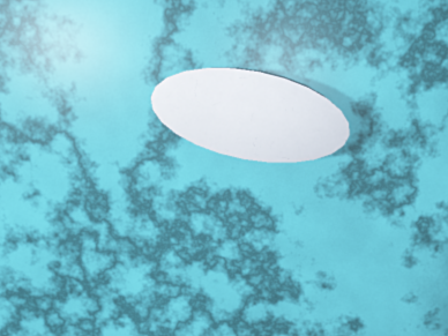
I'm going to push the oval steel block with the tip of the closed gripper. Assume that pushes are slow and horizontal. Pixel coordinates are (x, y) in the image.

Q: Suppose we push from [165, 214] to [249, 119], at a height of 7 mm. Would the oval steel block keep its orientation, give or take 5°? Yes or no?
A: Yes
